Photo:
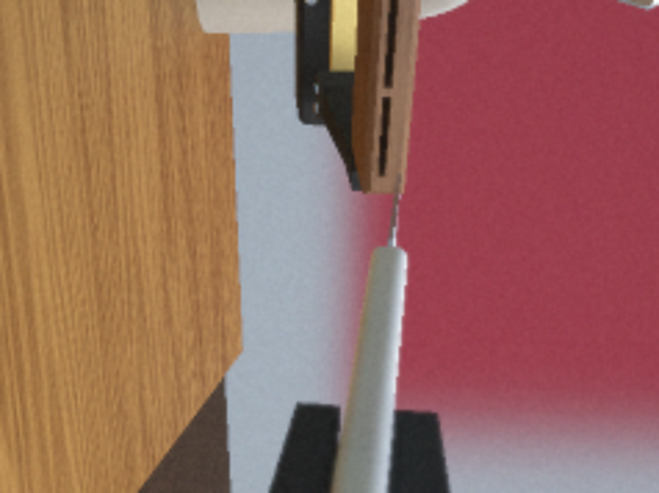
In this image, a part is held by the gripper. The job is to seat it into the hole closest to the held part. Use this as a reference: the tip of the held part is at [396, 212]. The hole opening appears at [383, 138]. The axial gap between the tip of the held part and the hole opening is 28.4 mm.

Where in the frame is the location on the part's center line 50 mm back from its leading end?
[385, 298]
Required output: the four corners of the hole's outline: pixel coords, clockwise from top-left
[382, 97], [390, 97], [385, 176], [377, 176]
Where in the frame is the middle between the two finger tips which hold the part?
[364, 444]
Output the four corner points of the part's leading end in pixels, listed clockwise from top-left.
[398, 172], [400, 173], [394, 249], [392, 249]
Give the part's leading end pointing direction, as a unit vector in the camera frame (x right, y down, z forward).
[0.07, -0.55, 0.83]
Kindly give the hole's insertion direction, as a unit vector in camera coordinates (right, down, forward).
[-0.12, -0.64, 0.76]
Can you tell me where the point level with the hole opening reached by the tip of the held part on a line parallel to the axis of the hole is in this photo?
[382, 164]
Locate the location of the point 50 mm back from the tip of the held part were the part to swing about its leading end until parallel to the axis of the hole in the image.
[426, 320]
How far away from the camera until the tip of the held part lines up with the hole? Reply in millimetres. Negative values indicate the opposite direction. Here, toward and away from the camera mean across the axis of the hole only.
-7.8
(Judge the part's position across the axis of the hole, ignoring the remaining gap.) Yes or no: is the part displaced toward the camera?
No
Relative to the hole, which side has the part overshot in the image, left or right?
Left
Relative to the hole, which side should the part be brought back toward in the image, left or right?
Right
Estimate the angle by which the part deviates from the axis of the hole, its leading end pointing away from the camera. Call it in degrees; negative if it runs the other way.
10
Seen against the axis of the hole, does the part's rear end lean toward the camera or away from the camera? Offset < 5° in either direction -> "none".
toward
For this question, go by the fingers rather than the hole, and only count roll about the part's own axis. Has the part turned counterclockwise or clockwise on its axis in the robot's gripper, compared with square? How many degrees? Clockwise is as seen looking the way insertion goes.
0°
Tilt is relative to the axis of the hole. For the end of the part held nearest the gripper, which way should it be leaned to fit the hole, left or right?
right
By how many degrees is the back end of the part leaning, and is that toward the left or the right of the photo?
9°, toward the left.
